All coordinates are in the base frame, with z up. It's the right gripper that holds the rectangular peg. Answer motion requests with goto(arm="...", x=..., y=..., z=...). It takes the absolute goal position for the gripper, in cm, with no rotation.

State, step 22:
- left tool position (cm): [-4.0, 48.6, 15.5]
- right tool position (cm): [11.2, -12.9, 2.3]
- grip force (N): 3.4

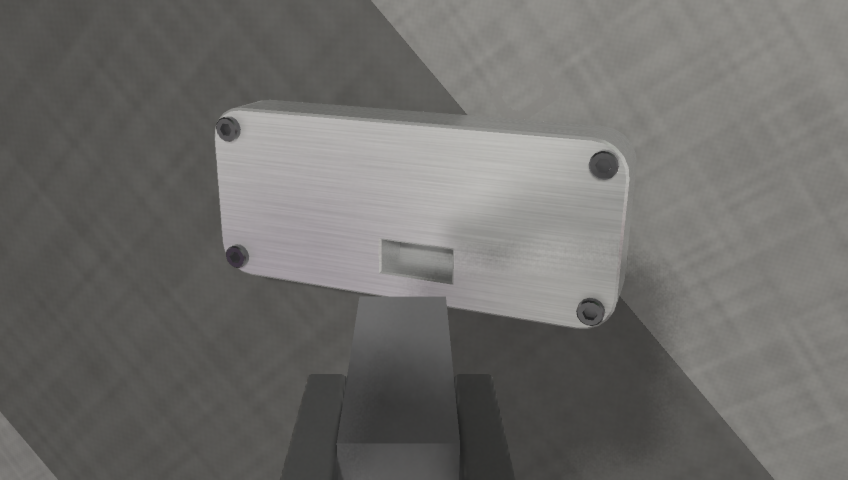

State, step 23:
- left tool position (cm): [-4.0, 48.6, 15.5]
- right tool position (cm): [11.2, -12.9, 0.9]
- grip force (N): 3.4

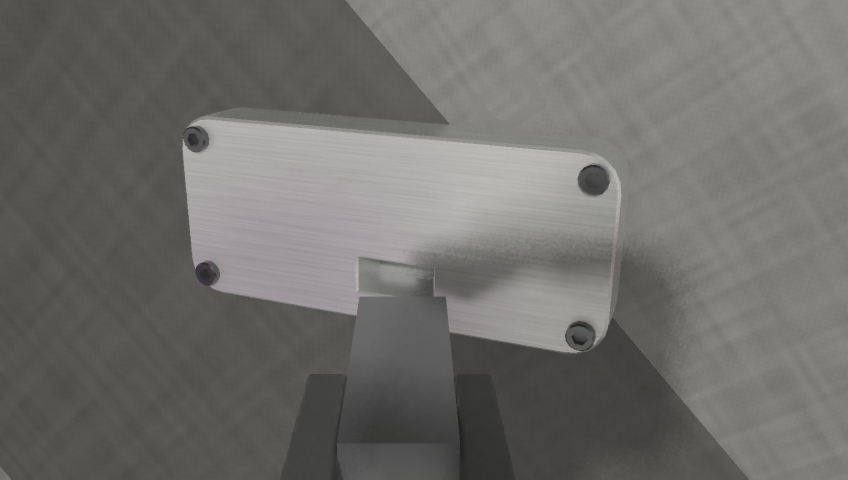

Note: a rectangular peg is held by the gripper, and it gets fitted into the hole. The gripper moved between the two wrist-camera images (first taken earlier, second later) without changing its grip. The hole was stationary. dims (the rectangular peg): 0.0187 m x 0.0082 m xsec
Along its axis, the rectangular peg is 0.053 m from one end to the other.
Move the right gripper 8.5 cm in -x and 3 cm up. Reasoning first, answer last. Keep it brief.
Now at [11.2, -12.9, 0.9]
Move by [-8.5, 0.0, 3.0]
x: 11.2 - 8.5 = 2.7
y: -12.9 + 0.0 = -12.9
z: 0.9 + 3.0 = 3.9
Final answer: goto(arm="right", x=2.7, y=-12.9, z=3.9)
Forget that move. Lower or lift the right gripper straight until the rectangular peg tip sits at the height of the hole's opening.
goto(arm="right", x=11.2, y=-12.9, z=-0.3)
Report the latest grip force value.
3.4 N
